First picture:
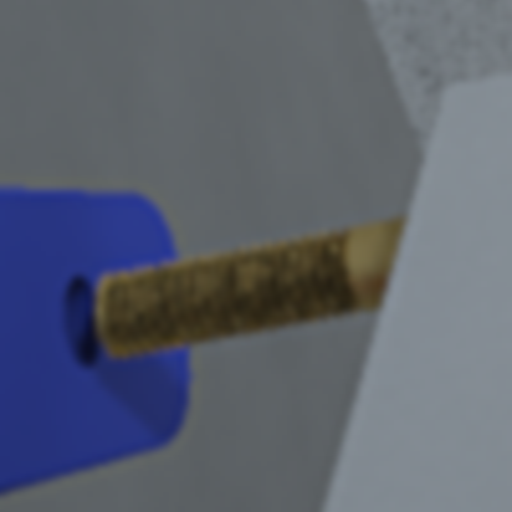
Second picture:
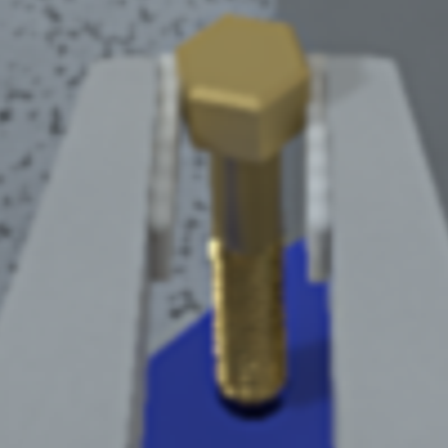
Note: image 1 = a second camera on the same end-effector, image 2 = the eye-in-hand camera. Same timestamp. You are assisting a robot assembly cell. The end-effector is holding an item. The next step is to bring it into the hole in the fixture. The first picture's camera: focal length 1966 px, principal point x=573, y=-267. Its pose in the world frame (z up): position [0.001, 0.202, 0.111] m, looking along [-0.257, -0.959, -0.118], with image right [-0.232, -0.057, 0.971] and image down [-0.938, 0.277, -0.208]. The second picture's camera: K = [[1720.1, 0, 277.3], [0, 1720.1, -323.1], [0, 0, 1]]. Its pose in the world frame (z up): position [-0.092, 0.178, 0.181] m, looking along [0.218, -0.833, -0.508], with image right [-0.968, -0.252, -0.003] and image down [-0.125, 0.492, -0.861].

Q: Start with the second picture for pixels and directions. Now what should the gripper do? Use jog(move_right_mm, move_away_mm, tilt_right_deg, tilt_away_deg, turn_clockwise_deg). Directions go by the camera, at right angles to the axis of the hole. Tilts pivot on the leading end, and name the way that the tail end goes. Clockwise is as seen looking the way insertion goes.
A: jog(0.0, 0.1, 1, 0, 0)
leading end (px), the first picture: x=111, y=317
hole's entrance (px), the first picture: x=83, y=321
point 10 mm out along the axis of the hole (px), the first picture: x=220, y=296
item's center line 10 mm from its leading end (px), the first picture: x=248, y=290
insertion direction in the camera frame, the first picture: [-0.97, 0.21, 0.12]
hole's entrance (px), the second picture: x=252, y=389
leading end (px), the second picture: x=252, y=374
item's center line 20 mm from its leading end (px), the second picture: x=246, y=209
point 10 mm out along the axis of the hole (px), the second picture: x=251, y=311
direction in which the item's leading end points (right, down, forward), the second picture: [0.01, 0.86, 0.51]
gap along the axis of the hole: 2.1 mm
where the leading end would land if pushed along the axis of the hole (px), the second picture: x=252, y=390
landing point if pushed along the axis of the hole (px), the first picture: x=82, y=322
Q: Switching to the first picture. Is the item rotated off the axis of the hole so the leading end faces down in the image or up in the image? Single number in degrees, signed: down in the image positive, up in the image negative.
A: 0
